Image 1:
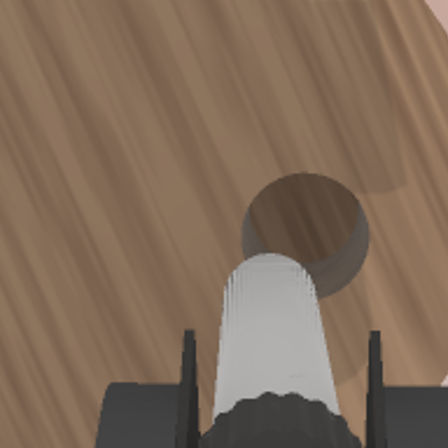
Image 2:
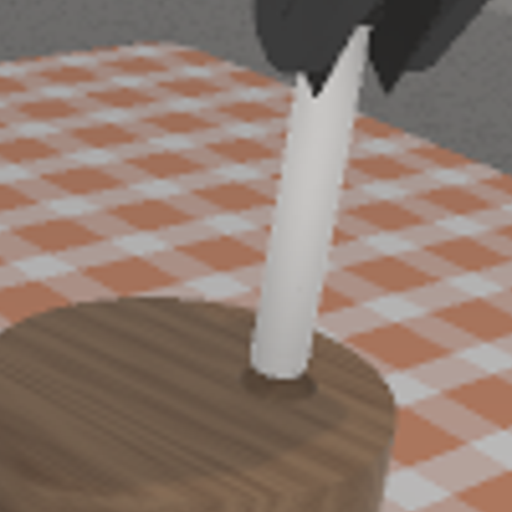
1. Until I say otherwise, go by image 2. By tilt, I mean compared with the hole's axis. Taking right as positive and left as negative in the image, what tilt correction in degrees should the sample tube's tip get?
2.7°
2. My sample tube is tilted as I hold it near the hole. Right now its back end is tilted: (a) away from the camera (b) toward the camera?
b
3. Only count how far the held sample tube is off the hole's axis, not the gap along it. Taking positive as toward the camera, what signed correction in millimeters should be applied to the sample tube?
-5.9 mm
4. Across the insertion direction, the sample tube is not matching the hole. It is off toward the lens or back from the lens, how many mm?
Toward the lens, 5.9 mm.
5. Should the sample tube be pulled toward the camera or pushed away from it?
pushed
